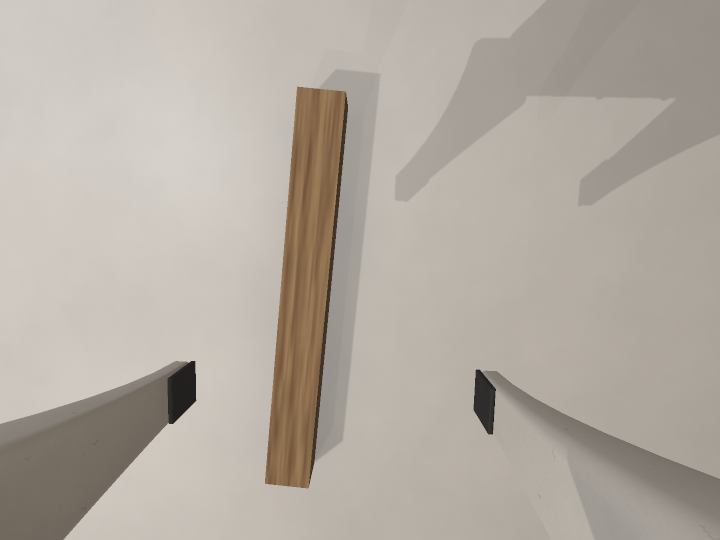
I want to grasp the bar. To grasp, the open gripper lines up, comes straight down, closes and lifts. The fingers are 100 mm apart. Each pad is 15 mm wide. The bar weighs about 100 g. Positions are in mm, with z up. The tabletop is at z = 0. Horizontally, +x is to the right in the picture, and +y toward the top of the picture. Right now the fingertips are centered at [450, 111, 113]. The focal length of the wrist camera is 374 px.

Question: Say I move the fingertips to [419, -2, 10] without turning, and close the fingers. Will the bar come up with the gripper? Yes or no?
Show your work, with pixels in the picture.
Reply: Open fingertips: [227, 483] and [377, 489]
Their height above the table: 10 mm
Way in: clear.
Between the pads: nothing. They close 3 mm to the side of it.
Answer: No

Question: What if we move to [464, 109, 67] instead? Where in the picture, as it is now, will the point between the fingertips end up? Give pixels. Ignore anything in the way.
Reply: [371, 351]

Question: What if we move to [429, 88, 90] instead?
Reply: [290, 414]
